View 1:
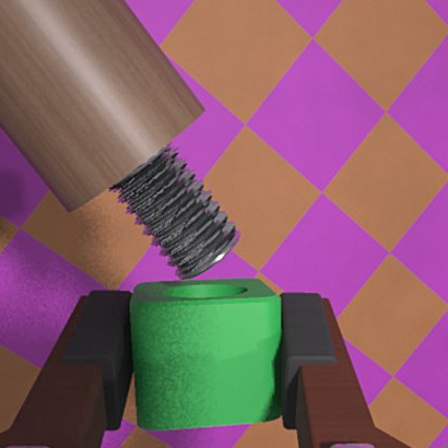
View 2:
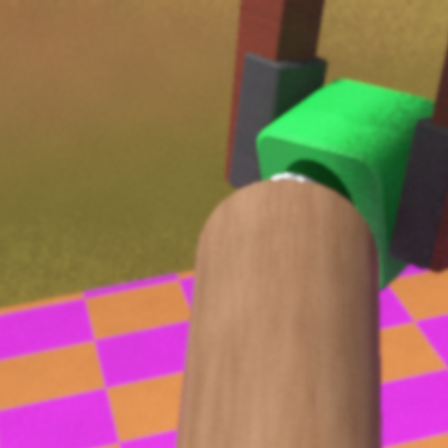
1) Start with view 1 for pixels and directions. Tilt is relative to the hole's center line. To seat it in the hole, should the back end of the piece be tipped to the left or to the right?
right

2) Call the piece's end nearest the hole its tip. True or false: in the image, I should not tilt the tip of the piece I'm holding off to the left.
False

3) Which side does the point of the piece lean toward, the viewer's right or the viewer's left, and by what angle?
The viewer's right, 35°

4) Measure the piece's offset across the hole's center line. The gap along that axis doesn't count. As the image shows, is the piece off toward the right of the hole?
Yes

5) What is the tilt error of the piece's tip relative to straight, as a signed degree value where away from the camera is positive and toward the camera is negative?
+11°

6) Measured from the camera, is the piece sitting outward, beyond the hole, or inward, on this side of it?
Inward
